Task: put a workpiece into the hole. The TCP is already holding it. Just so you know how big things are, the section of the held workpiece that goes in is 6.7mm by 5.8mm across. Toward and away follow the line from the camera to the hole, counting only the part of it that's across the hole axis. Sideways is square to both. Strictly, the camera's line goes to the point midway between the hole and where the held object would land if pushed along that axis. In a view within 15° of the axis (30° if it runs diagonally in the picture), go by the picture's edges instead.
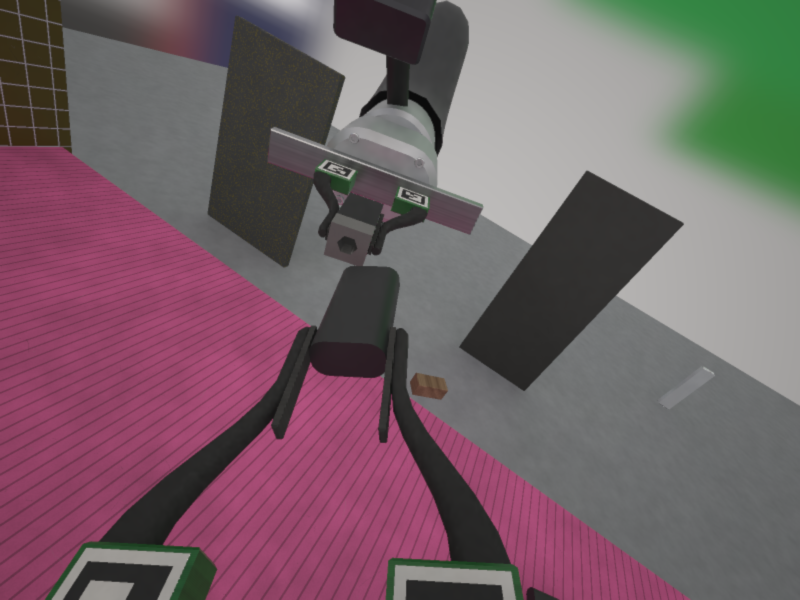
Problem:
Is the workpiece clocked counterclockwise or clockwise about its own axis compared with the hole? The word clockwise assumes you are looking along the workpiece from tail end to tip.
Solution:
counterclockwise

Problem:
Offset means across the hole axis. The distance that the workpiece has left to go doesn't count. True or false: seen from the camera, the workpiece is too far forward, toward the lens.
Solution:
False
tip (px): [374, 271]
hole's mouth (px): [347, 245]
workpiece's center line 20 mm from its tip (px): [363, 306]
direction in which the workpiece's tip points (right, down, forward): [0.09, -0.57, 0.82]
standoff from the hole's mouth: 6.0 mm
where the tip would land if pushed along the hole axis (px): [376, 262]
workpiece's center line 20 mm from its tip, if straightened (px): [363, 306]
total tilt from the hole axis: 0°
